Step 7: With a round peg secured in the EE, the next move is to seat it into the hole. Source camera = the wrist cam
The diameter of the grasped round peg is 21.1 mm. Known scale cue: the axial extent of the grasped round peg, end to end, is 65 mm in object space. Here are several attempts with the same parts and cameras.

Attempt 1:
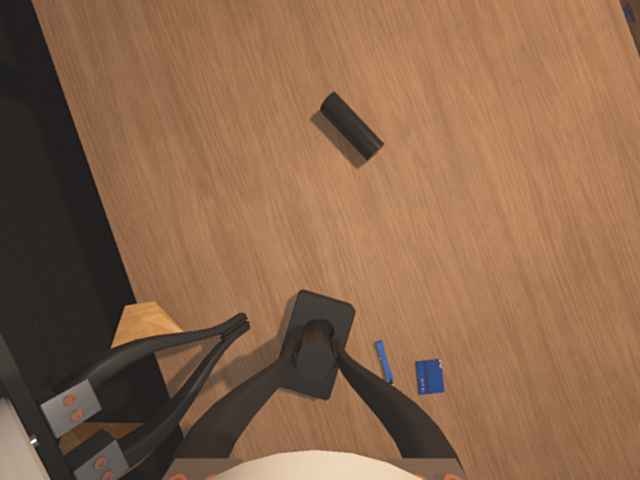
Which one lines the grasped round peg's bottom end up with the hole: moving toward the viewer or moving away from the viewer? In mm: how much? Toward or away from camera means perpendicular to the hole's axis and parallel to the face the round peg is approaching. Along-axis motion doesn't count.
Away, 7 mm
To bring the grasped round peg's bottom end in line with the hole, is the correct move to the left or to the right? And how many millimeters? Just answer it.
Right, 6 mm
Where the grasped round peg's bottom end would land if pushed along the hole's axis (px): [315, 324]
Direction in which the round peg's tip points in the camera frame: [0.00, 0.11, 0.99]

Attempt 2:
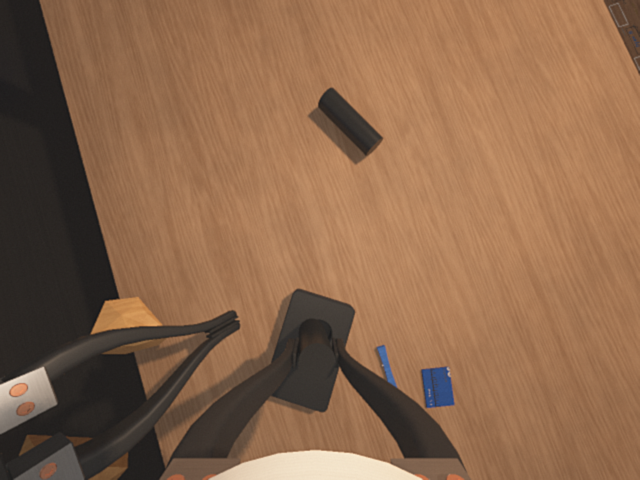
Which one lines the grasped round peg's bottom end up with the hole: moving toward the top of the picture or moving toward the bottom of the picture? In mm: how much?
Down, 3 mm
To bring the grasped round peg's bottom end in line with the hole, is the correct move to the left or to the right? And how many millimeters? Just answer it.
Right, 6 mm
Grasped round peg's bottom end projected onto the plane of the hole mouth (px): [311, 330]
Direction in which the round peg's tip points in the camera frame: [-0.06, 0.09, 0.99]

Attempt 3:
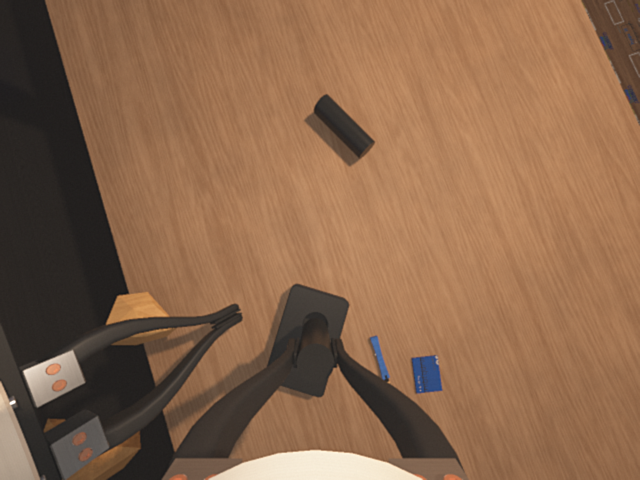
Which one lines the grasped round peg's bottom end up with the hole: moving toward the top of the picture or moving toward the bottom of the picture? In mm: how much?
0 mm
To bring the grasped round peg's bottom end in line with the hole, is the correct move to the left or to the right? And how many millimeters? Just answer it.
0 mm
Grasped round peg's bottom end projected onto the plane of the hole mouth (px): [315, 325]
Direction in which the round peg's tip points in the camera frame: [0.00, 0.08, 1.00]

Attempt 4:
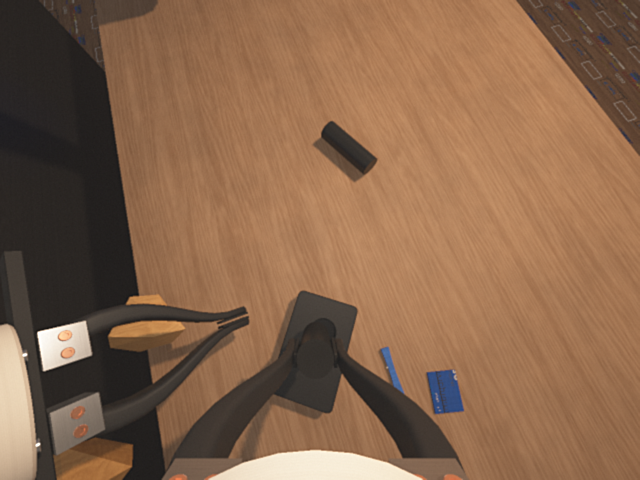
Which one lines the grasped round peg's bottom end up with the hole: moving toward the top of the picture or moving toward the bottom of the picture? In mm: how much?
Up, 1 mm
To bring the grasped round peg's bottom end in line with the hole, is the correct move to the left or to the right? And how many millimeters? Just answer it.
Right, 6 mm
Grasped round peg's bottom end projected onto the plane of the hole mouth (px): [316, 333]
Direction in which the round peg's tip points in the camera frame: [0.01, 0.16, 0.99]

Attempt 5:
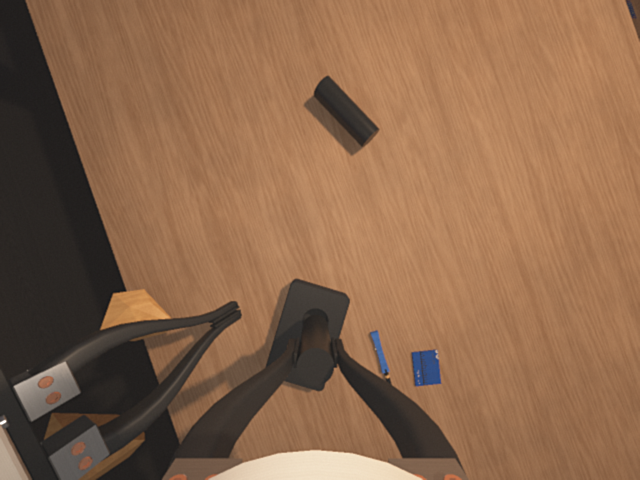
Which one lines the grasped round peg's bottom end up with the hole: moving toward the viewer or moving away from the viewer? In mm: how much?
0 mm
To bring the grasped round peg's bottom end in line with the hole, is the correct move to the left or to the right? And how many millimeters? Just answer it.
0 mm
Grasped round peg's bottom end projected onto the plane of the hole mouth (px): [315, 321]
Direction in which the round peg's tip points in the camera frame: [0.00, 0.00, 1.00]

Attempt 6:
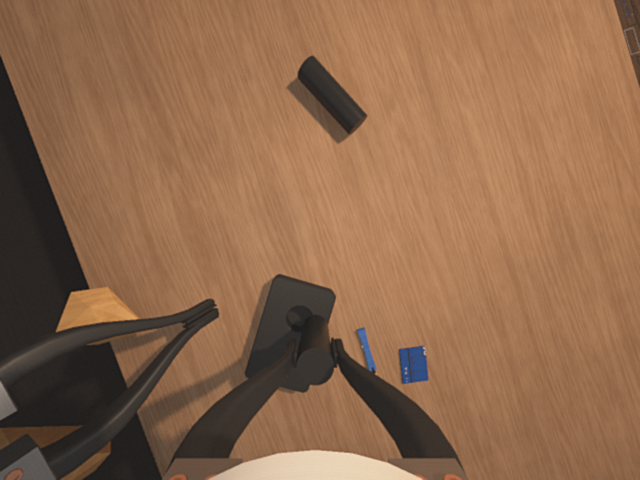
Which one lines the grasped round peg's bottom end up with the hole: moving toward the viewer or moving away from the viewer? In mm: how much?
Toward, 7 mm
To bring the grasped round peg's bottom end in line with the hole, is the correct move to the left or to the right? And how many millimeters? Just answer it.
Left, 13 mm
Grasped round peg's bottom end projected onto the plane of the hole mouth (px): [315, 326]
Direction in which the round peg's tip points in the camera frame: [0.00, 0.00, 1.00]

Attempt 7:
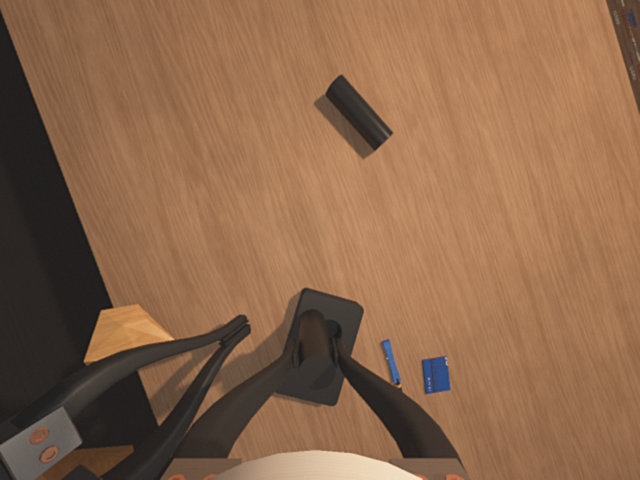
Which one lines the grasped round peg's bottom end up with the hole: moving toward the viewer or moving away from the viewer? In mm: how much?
Away, 15 mm
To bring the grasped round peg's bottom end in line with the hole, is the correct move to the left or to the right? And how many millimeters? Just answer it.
Right, 10 mm
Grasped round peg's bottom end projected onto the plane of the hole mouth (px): [311, 320]
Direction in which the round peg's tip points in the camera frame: [-0.06, -0.13, 0.99]

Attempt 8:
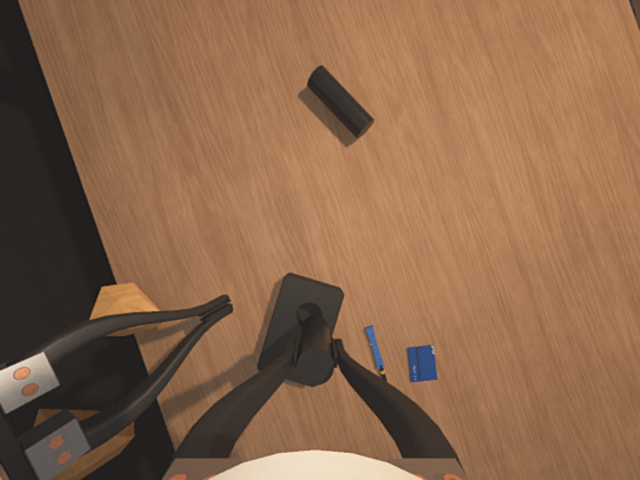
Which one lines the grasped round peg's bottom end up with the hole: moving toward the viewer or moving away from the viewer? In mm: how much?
Toward, 6 mm
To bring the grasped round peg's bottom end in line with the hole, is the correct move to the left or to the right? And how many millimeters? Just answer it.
Left, 6 mm
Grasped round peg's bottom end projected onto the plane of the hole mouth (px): [315, 323]
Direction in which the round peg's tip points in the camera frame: [0.00, 0.00, 1.00]
